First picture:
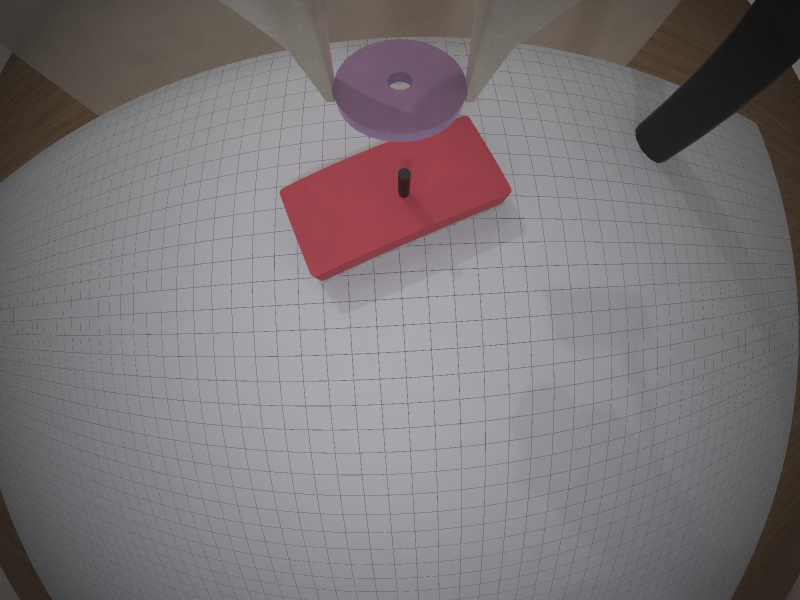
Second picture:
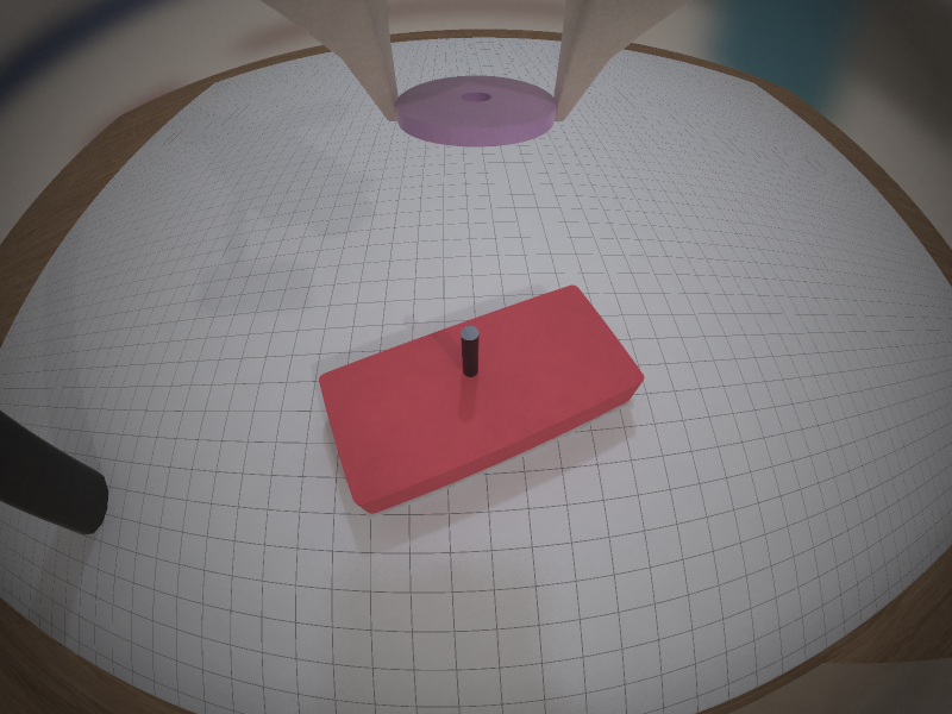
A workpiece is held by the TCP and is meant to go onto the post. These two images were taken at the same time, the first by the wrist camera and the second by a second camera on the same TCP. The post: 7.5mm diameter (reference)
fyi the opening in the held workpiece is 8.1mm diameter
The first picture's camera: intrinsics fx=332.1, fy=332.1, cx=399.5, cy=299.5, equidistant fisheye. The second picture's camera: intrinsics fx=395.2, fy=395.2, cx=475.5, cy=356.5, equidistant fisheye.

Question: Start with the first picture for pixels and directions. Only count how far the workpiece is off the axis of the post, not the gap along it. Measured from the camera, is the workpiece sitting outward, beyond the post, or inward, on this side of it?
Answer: Inward
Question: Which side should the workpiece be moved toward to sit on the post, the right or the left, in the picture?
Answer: right
